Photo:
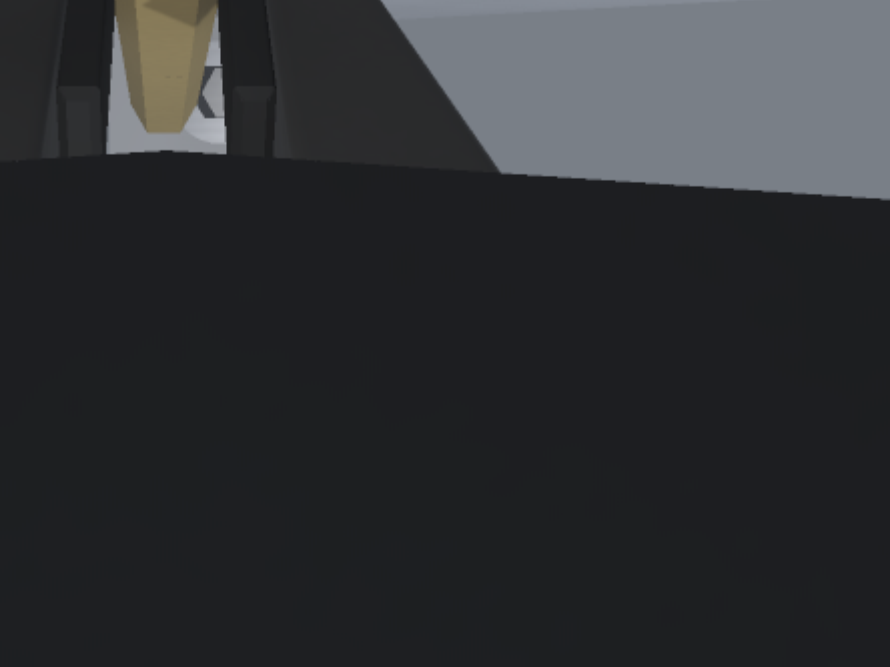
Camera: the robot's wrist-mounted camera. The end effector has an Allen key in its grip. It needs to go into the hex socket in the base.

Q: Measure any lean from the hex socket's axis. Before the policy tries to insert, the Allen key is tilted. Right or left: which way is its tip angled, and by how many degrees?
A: Left, 13 degrees
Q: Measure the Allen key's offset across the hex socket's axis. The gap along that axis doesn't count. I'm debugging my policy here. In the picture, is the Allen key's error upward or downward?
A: Downward
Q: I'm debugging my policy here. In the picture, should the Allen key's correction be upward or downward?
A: Upward
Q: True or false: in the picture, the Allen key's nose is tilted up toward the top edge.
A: False
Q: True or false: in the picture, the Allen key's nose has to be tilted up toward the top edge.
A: True
